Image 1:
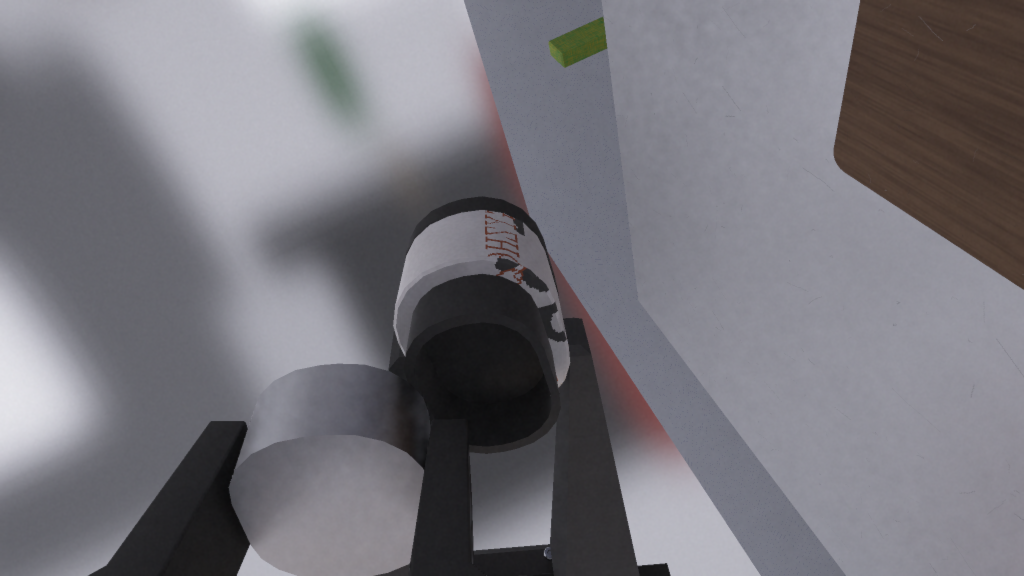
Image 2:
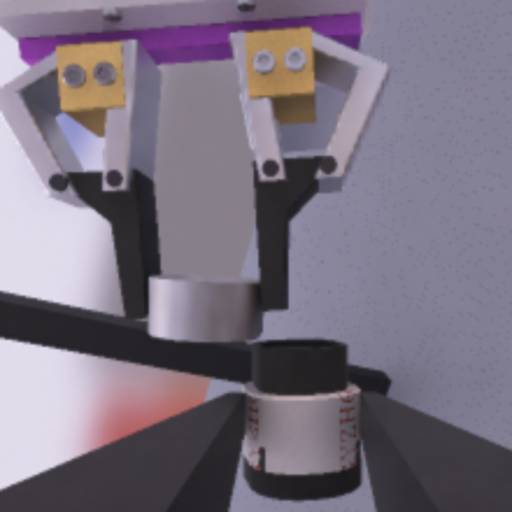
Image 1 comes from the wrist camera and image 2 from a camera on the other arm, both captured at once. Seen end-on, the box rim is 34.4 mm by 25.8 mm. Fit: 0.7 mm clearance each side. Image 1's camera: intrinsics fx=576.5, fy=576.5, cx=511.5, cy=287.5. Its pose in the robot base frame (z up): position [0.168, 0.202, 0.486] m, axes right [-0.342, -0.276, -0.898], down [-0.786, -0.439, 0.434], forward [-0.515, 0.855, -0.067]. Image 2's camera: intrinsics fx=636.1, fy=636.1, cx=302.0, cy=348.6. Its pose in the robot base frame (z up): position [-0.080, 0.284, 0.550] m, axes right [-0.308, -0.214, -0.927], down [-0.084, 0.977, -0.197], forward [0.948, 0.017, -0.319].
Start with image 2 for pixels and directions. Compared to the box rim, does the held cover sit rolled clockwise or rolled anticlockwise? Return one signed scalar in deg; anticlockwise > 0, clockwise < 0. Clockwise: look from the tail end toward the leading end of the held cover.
-16
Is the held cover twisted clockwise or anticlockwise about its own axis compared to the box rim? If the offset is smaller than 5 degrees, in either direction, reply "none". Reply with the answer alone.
Clockwise
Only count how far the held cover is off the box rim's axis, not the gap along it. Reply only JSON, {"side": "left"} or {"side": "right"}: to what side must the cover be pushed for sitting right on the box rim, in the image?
{"side": "right"}
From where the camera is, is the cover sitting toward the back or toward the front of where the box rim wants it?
front
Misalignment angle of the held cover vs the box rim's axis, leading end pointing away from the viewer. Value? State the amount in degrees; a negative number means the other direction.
3
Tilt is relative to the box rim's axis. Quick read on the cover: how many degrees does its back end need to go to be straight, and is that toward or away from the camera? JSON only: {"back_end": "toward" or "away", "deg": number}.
{"back_end": "away", "deg": 3}
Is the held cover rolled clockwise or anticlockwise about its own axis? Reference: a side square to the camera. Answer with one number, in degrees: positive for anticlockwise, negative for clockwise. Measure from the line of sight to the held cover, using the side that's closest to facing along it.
-10
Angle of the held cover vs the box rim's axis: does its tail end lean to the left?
No
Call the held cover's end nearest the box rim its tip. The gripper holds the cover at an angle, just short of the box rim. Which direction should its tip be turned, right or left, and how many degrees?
Right, 4 degrees
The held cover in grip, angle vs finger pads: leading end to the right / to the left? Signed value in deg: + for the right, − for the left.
-6
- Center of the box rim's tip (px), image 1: [484, 389]
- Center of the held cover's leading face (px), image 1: [348, 441]
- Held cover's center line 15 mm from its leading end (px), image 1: [338, 513]
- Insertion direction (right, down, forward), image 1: [-0.05, -0.53, 0.84]
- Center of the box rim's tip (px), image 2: [298, 343]
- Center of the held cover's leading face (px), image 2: [207, 332]
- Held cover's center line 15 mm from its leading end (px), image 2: [209, 279]
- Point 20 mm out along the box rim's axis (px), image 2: [296, 275]
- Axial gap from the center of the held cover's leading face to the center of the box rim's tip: 4.2 mm
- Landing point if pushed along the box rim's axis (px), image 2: [208, 347]
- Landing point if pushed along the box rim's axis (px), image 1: [353, 424]
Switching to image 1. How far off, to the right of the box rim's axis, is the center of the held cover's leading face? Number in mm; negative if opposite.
-23.5
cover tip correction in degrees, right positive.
5
